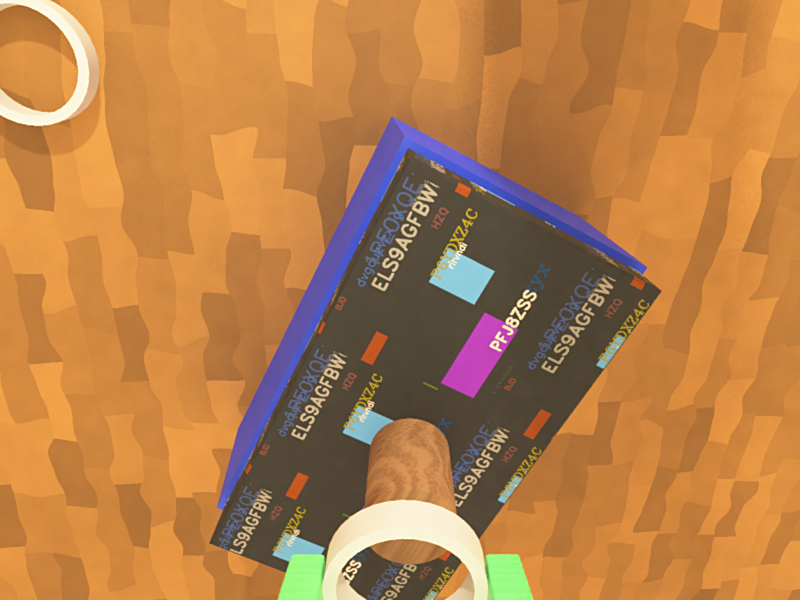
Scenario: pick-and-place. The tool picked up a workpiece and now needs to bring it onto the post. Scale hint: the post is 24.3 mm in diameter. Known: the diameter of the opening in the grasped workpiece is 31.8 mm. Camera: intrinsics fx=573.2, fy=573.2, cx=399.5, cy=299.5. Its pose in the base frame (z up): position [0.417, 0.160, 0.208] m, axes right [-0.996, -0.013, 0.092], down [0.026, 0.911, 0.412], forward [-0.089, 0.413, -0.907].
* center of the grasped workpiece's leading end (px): (405, 561)
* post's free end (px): (410, 528)
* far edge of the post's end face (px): (410, 564)
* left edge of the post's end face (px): (363, 528)
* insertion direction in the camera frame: [0.01, -0.37, 0.93]
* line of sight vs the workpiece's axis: 46.0 degrees
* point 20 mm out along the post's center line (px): (411, 594)
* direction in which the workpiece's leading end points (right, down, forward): [0.01, -0.37, 0.93]
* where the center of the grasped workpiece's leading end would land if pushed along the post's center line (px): (405, 536)
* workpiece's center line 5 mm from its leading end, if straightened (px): (405, 578)

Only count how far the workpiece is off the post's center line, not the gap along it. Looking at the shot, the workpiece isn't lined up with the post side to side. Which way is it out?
Left

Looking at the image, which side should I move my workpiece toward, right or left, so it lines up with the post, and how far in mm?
Right, 1 mm

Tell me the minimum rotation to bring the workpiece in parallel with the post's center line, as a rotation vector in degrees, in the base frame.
[0, 0, 0]

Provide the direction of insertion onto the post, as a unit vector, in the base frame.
[-0.10, 0.05, -0.99]

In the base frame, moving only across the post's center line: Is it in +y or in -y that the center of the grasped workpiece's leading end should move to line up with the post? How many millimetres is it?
-y, 3 mm

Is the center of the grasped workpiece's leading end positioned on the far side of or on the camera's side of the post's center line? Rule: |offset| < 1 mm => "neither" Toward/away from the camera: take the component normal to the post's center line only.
far side

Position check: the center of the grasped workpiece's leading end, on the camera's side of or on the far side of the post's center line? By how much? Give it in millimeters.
far side, 3 mm

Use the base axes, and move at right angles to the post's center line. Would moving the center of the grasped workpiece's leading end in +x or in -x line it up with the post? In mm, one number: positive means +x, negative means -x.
-1
